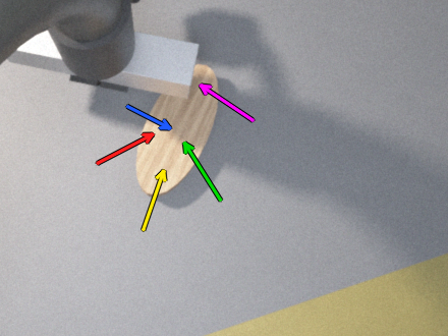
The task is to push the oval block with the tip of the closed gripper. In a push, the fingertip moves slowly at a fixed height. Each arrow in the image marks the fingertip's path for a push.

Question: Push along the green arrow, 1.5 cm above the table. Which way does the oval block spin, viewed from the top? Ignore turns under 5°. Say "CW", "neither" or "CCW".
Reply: neither

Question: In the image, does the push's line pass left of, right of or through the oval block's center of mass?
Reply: Through it

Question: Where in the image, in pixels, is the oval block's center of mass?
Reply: (177, 131)

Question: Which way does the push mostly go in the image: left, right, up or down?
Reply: up

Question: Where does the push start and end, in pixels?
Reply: From (220, 199) to (184, 143)
